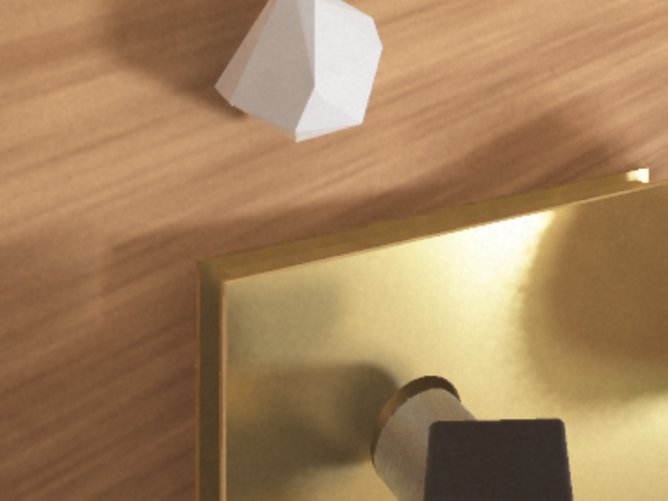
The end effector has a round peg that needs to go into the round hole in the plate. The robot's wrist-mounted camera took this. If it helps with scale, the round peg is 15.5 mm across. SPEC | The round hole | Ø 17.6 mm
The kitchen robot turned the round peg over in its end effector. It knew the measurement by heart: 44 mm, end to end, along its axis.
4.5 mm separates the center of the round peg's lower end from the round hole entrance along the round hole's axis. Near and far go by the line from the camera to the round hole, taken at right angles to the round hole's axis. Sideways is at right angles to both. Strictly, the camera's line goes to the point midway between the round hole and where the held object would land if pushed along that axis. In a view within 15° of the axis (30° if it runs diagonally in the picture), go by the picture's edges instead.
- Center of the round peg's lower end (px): [410, 428]
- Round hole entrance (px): [418, 430]
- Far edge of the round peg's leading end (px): [428, 442]
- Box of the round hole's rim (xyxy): [371, 375, 461, 487]
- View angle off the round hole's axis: 42.8 degrees
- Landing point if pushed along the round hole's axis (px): [395, 415]
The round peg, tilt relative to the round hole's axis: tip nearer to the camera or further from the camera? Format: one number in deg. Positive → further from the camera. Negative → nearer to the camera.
-10.3
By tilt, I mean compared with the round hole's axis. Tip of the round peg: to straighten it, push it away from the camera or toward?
Away
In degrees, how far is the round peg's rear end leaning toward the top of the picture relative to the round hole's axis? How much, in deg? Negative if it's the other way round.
-5.9
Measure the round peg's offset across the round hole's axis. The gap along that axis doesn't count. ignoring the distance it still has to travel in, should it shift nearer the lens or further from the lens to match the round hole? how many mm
further from the lens, 5.8 mm
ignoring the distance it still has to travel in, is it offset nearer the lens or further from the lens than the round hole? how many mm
nearer the lens, 5.8 mm
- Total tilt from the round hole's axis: 11.9 degrees
